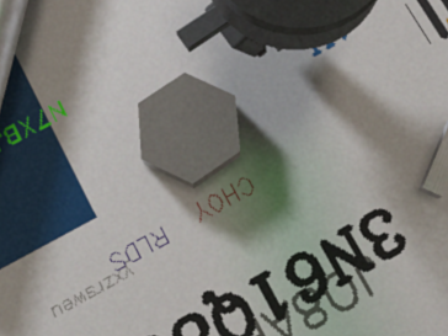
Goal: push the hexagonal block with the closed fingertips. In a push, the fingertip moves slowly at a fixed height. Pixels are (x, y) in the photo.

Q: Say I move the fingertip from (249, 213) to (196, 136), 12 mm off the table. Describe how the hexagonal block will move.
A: It slides along with almost no turn.
